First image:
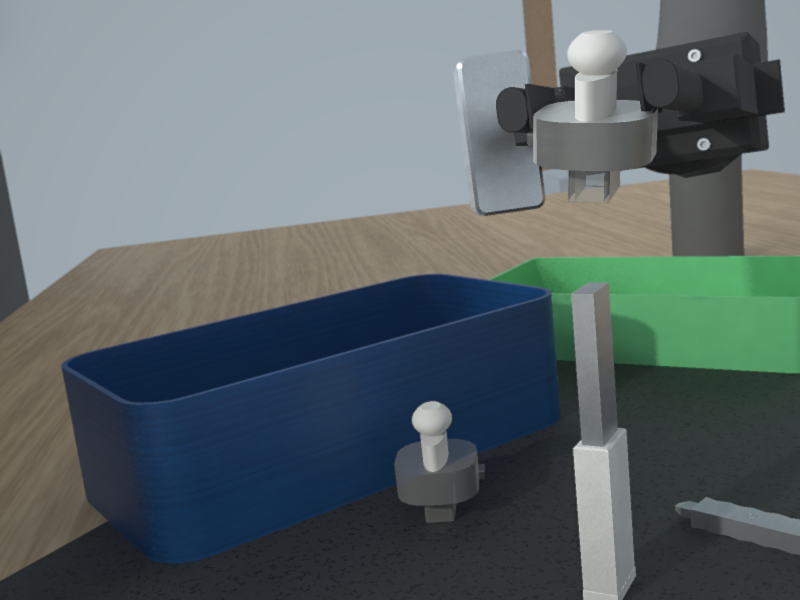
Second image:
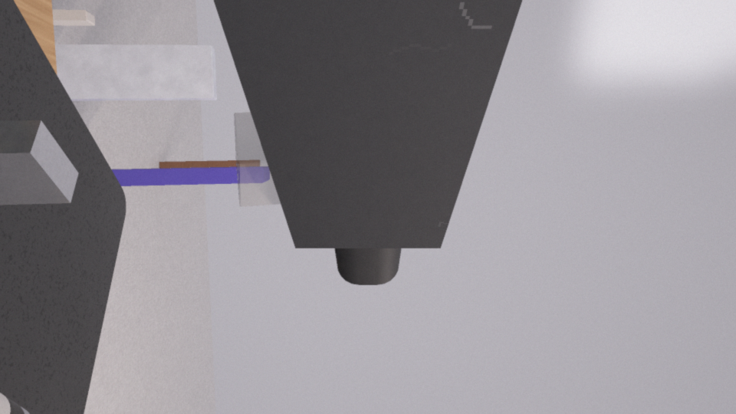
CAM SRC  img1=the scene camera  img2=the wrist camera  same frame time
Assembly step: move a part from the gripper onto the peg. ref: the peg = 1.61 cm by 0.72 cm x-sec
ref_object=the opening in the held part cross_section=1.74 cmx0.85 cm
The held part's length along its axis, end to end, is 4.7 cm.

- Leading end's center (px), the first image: (594, 194)
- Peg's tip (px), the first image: (590, 288)
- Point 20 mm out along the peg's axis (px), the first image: (586, 226)
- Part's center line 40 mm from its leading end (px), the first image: (596, 58)
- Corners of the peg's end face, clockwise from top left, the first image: (571, 293), (587, 282), (608, 282), (593, 293)
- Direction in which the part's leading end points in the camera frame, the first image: [0.06, 0.93, 0.36]
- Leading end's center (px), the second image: (236, 162)
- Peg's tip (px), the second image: (56, 163)
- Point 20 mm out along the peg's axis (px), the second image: (167, 161)
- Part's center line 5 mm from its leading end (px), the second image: (260, 161)
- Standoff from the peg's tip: 31.3 mm
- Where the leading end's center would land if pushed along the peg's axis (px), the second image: (83, 165)
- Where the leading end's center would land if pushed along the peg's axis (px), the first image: (601, 294)

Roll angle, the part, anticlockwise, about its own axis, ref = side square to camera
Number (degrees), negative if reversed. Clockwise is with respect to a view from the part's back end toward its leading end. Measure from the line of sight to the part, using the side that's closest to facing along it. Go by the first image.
-10

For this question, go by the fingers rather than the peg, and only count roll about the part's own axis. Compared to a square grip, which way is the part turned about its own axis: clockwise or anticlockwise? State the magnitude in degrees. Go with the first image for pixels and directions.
Anticlockwise, 2°

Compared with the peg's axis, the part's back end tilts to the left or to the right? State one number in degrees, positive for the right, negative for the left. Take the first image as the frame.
+4

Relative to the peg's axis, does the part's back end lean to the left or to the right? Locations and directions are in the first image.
Right

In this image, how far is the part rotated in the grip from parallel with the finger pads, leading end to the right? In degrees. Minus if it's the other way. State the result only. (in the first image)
-10

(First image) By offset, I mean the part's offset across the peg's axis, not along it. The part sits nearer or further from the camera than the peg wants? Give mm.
Nearer, 10.8 mm.

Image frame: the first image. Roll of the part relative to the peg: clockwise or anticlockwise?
Anticlockwise

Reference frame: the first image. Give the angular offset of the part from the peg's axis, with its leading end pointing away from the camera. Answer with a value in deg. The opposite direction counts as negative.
+8

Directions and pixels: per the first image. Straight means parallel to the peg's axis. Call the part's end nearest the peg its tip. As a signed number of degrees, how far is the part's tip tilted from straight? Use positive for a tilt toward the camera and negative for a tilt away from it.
-8°

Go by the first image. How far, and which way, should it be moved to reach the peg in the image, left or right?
3.2 mm left

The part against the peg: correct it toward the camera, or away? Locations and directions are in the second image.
toward the camera

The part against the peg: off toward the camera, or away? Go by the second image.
away
